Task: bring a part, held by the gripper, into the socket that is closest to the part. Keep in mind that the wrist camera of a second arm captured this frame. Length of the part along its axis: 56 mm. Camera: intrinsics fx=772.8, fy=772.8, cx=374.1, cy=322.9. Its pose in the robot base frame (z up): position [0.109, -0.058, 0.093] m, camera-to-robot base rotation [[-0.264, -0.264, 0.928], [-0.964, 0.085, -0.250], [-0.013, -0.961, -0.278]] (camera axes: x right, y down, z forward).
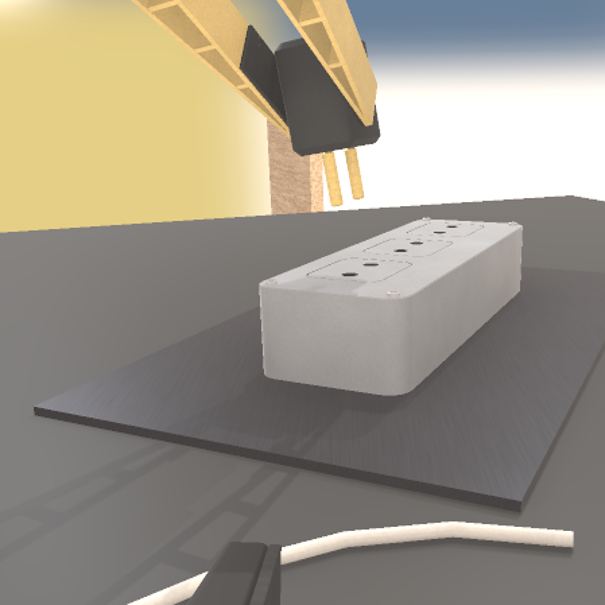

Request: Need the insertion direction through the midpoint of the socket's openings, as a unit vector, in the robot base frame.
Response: [0.00, 0.00, -1.00]
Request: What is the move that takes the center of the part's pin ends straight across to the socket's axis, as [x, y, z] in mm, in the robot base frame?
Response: [6.5, -5.7, 0.0]
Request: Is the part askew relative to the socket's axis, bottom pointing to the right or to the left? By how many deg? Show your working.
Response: Bottom at (348, 202)
30 mm back along its center line: (333, 117)
If it were straight, that would be at (346, 116)
The difference has a component of 13.3 px to the left
At about 2.85 px/mm, that's 13.3 / 2.85 = 4.7 mm
Its top leans asin(4.7 / 30) = 9° that way, so its bottom points to the right
Final answer: 9° right
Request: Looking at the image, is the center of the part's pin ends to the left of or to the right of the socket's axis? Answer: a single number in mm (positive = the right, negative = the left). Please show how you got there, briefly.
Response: Bottom at (348, 202), socket at (360, 269)
Gap along the axis ≈ 26.4 mm
Pushed straight in, it lands at (350, 274)
Its miss has a component of 10.8 px to the left
Scale that way ≈ 2.67 px/mm
Offset = 10.8 / 2.67 = 4.0 mm
Final answer: -4.0
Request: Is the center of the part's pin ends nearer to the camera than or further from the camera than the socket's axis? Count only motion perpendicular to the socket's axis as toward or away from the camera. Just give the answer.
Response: nearer
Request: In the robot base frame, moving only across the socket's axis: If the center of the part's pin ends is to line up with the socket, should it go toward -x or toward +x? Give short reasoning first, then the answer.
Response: Move to the right ≈ 4.0 mm, along [-0.24, -0.97, 0.00]
Move further from the camera ≈ 7.7 mm, along [0.97, -0.24, 0.00]
x: 4.0 × -0.24 + 7.7 × 0.97 = 6.5 mm
Final answer: +x
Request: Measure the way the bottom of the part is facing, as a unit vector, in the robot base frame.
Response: [-0.09, -0.14, -0.99]
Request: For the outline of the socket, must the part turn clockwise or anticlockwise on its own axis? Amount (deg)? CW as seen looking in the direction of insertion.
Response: 2° clockwise
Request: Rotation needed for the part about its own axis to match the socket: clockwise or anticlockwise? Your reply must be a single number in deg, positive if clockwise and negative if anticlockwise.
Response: 2
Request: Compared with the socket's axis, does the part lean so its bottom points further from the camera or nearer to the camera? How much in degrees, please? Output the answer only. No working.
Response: 3° nearer
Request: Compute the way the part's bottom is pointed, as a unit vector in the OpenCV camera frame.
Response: [0.17, 0.96, 0.22]
